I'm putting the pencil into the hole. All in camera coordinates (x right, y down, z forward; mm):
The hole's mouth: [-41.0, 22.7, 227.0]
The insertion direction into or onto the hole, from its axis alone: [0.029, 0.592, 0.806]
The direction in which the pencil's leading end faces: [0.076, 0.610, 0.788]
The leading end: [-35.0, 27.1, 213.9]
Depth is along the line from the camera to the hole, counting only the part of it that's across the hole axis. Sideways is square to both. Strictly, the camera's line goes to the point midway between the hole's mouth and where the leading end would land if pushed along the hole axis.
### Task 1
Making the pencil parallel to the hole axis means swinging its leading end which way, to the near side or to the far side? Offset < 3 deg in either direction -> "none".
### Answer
none
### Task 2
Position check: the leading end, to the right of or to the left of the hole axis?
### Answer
right
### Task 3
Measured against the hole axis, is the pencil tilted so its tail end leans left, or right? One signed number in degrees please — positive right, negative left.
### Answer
-2
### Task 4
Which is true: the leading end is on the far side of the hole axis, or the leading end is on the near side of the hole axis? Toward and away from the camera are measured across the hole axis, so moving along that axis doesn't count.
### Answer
near side
